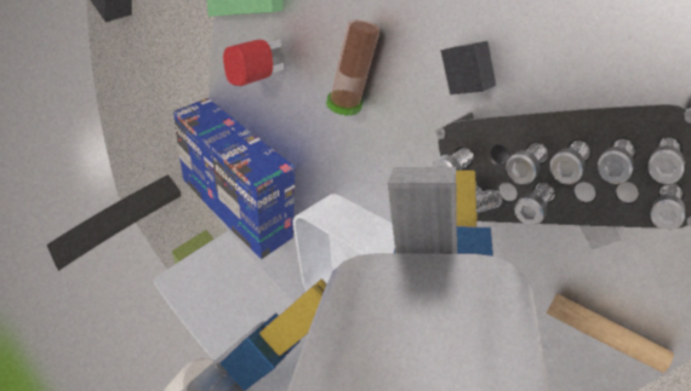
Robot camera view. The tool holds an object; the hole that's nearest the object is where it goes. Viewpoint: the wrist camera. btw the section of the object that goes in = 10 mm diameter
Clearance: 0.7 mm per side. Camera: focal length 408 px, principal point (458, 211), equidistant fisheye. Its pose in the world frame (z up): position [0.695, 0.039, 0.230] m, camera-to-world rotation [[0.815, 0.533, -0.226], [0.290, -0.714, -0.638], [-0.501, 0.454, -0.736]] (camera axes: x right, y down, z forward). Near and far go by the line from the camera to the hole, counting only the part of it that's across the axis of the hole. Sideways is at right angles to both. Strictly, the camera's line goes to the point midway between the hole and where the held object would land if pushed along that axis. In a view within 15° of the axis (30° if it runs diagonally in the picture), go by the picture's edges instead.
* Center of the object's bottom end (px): (494, 198)
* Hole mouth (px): (506, 192)
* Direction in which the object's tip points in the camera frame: [0.45, -0.12, 0.88]
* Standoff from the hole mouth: 11.4 mm
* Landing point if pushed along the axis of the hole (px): (503, 189)
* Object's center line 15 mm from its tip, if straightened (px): (482, 210)
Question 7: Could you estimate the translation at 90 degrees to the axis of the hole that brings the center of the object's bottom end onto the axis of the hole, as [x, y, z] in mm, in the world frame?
[2.8, -0.3, 0.0]
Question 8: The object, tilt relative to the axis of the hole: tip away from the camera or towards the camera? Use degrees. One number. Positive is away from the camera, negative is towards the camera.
18
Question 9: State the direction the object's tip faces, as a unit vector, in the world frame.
[0.11, -0.35, -0.93]
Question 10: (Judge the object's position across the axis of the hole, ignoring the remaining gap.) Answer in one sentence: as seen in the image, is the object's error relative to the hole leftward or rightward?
Its error is leftward.
